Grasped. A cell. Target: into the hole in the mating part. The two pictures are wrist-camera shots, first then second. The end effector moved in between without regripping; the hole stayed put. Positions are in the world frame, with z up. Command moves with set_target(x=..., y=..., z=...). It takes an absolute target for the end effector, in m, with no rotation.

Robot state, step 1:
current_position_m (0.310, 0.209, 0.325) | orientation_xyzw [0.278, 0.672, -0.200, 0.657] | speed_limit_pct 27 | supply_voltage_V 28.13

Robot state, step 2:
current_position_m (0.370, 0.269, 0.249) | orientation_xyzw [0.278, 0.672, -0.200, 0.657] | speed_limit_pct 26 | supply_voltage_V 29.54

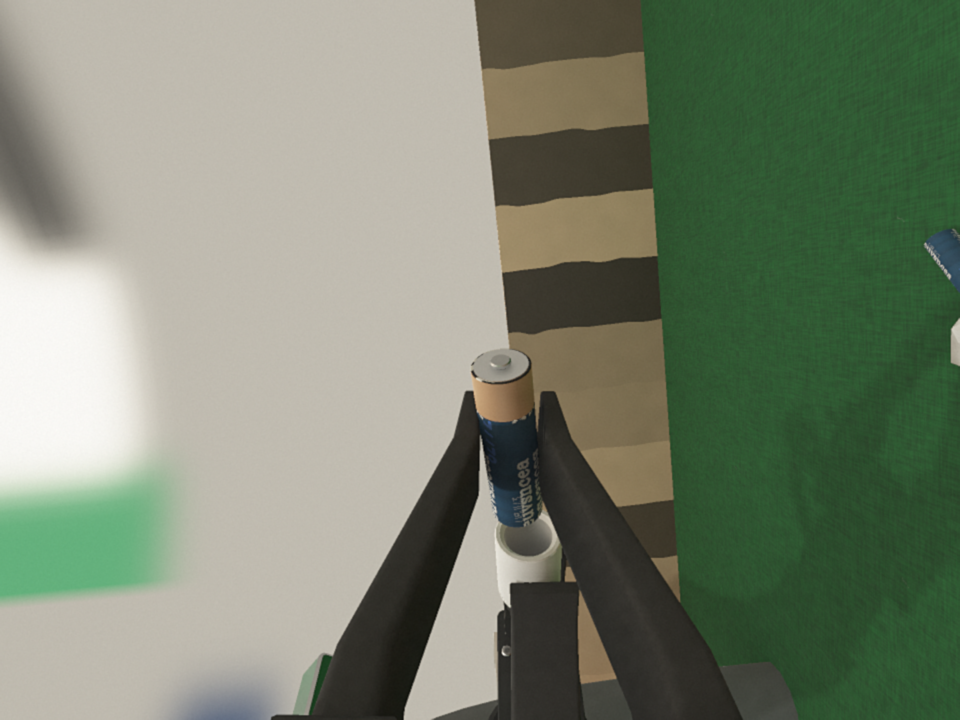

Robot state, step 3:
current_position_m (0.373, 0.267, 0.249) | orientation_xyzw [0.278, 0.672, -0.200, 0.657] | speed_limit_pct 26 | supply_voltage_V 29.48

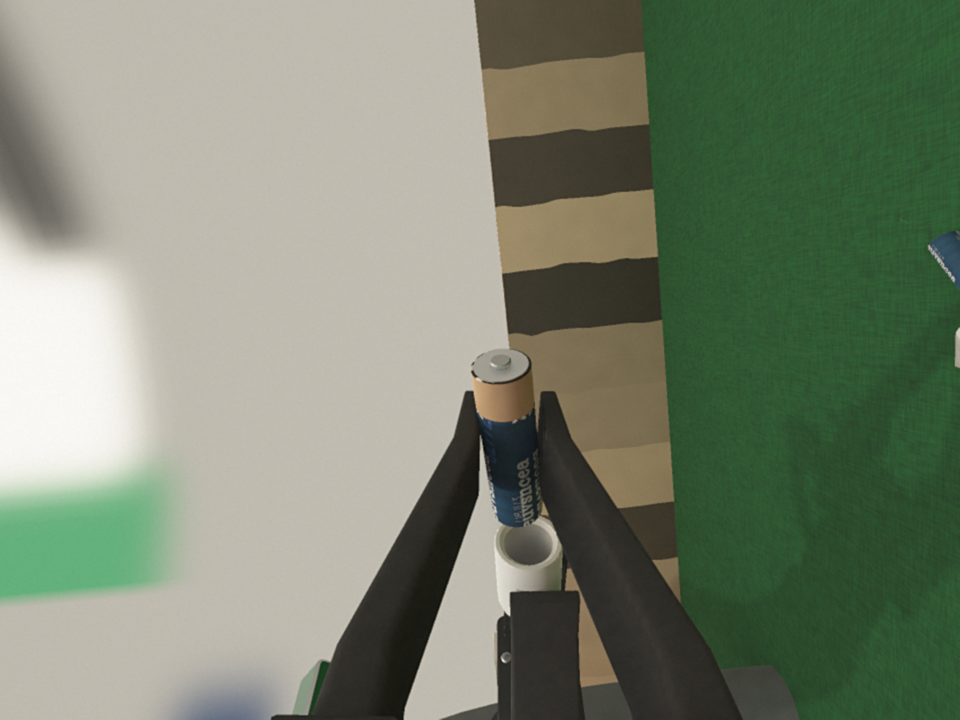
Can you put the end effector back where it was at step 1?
set_target(x=0.310, y=0.209, z=0.325)
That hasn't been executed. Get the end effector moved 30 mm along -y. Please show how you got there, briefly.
Now at (0.373, 0.267, 0.249)
Move by (0.000, -0.030, 0.000)
x: 0.373 + 0.000 = 0.373
y: 0.267 - 0.030 = 0.237
z: 0.249 + 0.000 = 0.249
So: set_target(x=0.373, y=0.237, z=0.249)
